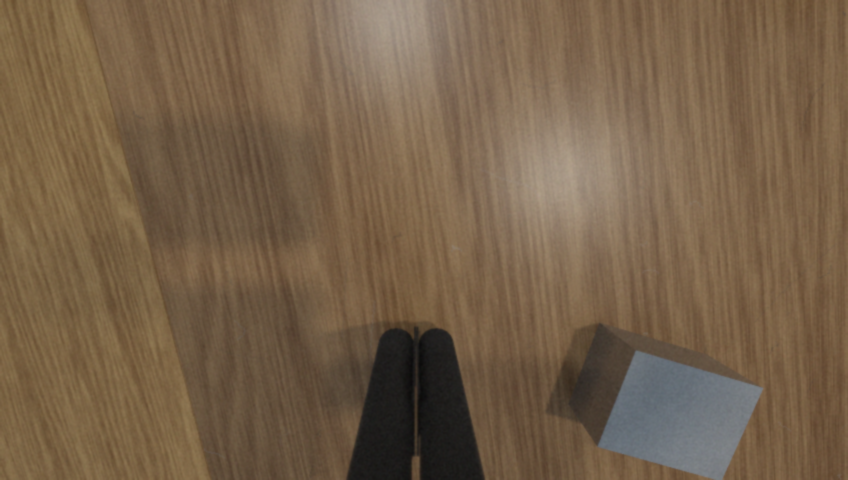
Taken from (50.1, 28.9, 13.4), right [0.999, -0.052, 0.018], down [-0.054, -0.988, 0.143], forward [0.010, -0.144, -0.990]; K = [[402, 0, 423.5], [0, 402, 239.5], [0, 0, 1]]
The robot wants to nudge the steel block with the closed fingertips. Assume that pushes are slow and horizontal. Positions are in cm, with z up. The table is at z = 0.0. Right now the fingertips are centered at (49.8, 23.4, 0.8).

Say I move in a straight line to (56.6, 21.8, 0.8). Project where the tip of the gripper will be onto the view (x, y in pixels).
(619, 384)

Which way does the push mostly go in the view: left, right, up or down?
right

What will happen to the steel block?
It slides along with almost no turn.
